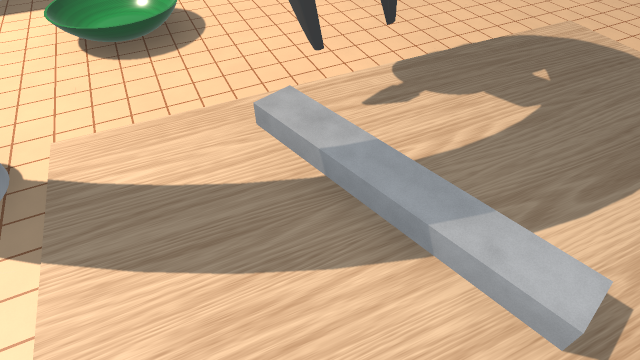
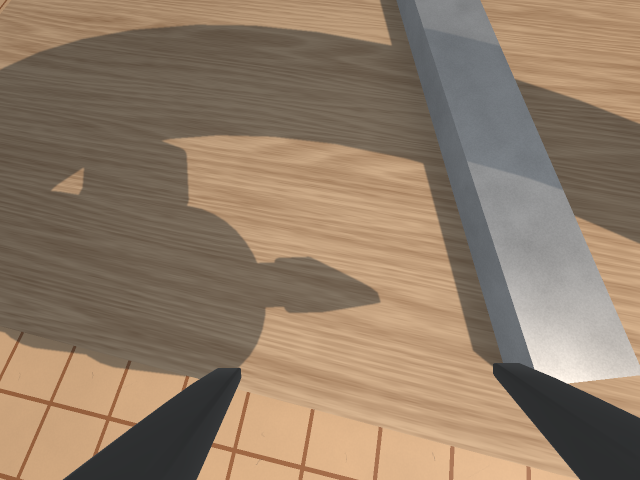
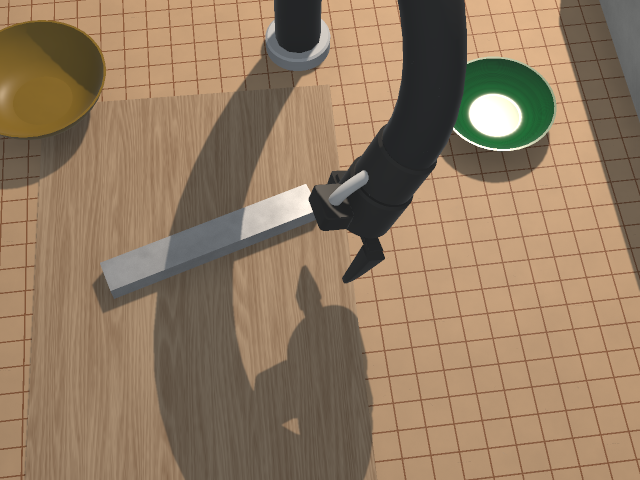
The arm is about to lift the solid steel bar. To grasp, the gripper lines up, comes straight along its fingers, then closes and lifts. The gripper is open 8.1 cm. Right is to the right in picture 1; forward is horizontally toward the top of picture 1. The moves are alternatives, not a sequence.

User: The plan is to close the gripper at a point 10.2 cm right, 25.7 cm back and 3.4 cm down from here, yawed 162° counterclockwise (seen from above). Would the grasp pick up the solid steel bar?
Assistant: No.

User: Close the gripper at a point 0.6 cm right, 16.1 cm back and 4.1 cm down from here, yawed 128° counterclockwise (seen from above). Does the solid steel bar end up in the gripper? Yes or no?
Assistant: No

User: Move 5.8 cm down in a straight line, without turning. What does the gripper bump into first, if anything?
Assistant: The table

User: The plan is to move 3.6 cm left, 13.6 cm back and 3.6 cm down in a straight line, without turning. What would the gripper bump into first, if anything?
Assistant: The solid steel bar

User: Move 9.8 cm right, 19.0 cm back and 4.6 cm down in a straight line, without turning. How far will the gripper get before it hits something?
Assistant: About 13.8 cm
